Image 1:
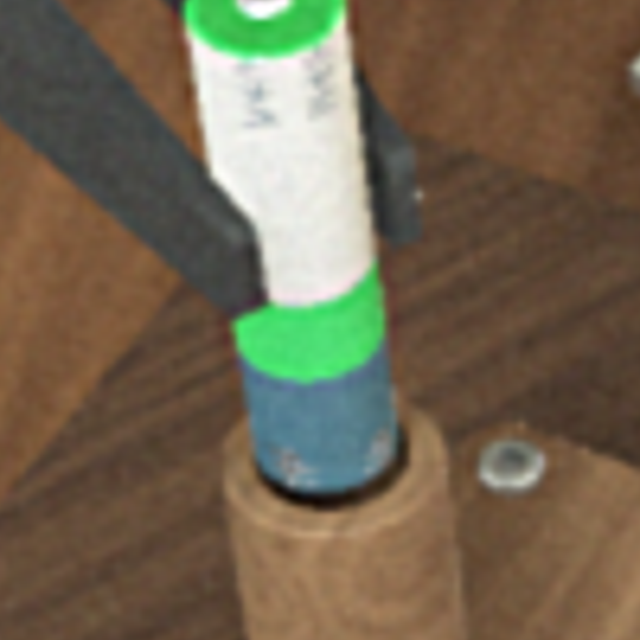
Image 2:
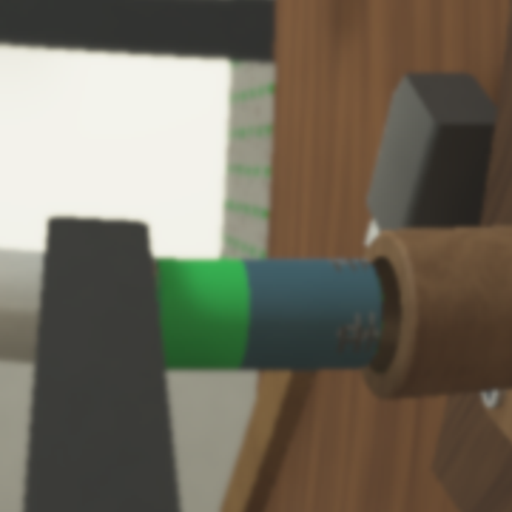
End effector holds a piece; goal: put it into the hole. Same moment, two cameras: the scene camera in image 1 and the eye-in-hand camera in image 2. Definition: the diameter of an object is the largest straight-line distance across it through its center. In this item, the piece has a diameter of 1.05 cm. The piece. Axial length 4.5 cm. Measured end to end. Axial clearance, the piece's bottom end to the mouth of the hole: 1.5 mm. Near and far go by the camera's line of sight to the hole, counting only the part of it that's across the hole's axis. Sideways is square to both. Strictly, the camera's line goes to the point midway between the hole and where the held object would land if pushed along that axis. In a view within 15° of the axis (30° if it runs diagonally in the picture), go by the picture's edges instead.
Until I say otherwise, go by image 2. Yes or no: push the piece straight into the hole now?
Yes. It's lined up and straight, so guide it straight in.
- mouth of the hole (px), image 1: (332, 454)
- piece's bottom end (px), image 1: (326, 442)
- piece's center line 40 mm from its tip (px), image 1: (270, 47)
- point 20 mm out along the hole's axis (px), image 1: (305, 265)
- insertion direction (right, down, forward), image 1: [-0.10, 0.64, 0.76]
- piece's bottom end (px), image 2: (365, 313)
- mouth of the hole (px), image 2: (379, 315)
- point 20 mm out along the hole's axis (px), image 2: (166, 315)
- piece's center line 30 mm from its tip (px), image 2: (37, 307)
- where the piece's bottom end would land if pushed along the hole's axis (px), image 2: (380, 313)
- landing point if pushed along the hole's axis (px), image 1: (328, 456)

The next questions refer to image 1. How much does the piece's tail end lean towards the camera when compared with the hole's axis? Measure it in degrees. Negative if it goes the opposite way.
0
